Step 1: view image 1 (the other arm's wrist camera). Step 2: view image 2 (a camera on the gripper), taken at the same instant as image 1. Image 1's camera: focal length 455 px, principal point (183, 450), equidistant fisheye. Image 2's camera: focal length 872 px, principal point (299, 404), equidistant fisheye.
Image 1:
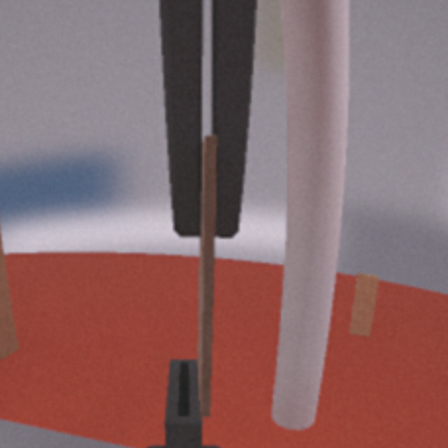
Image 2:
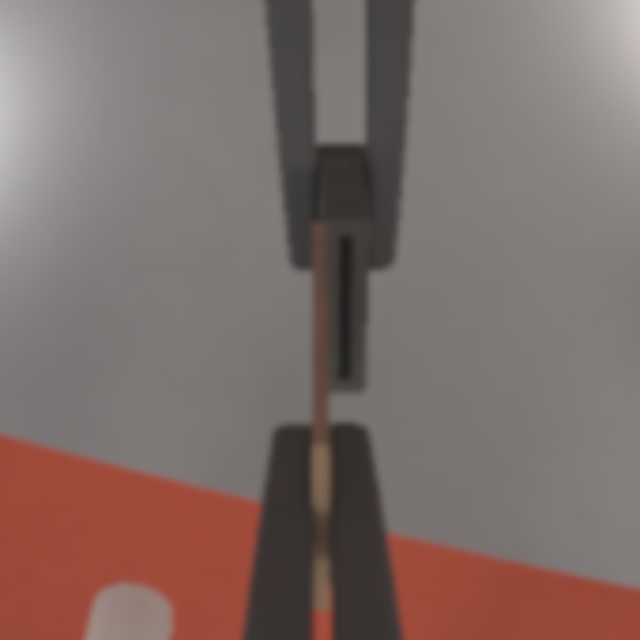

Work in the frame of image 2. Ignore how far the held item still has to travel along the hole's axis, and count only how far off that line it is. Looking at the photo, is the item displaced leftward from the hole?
Yes
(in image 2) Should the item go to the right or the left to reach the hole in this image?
The right
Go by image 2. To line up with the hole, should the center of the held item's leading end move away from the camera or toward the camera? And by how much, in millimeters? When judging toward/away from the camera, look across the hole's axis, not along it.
away, 5 mm
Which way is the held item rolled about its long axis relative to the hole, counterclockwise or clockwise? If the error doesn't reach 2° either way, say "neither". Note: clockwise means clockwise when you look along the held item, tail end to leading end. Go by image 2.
neither
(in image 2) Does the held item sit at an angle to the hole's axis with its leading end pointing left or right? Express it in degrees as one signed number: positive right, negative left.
0.0
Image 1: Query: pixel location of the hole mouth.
(184, 386)
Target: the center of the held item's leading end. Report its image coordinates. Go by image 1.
(203, 386)
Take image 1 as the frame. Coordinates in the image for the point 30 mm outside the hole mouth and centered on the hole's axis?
(184, 285)
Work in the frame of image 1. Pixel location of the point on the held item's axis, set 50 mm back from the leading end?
(206, 205)
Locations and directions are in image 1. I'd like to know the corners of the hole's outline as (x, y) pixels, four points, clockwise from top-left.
(179, 362), (189, 362), (189, 416), (177, 416)
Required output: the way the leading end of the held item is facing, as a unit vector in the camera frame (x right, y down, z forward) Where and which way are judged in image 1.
[0.00, 0.84, 0.55]
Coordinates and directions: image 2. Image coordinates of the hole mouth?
(345, 312)
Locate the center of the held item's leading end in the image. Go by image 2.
(319, 299)
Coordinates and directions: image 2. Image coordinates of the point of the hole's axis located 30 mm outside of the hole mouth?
(350, 400)
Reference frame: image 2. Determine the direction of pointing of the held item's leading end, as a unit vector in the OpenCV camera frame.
[0.01, -0.63, 0.78]
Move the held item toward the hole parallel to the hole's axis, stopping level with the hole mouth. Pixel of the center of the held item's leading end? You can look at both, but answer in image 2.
(319, 294)
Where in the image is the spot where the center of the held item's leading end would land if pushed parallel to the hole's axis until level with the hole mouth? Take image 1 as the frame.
(203, 393)
